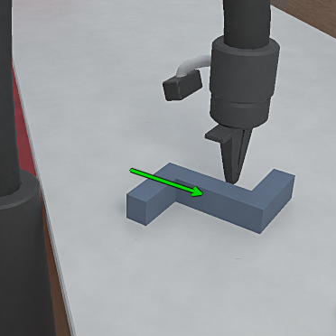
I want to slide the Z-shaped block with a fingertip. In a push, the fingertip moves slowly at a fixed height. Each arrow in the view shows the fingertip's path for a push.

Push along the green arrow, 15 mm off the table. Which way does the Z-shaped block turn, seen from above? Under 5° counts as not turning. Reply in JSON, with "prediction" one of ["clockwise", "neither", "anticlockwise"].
{"prediction": "neither"}
